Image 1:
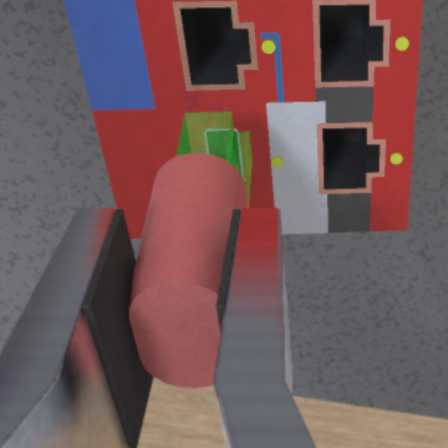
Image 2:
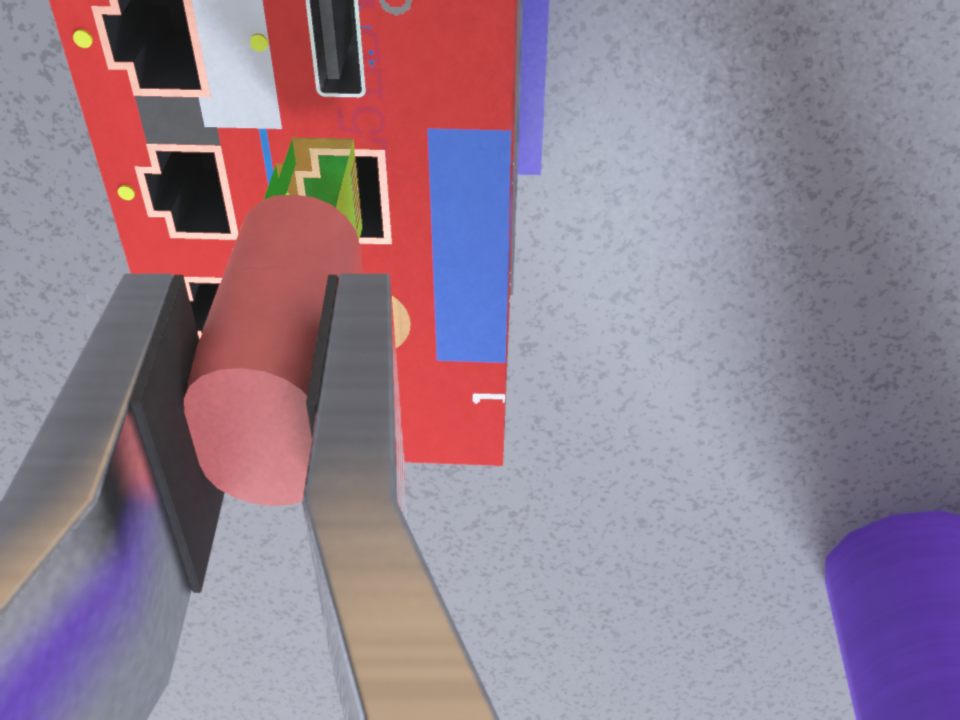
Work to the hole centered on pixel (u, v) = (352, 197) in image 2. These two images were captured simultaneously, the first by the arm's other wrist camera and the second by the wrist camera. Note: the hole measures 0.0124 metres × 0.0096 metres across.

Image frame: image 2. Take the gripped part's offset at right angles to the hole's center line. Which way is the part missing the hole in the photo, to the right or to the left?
It's missing it to the left.
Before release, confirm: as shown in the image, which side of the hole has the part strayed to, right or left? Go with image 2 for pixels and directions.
Left
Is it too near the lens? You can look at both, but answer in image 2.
Yes
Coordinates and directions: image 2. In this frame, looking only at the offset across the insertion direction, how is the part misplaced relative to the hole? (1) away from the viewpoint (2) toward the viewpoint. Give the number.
2
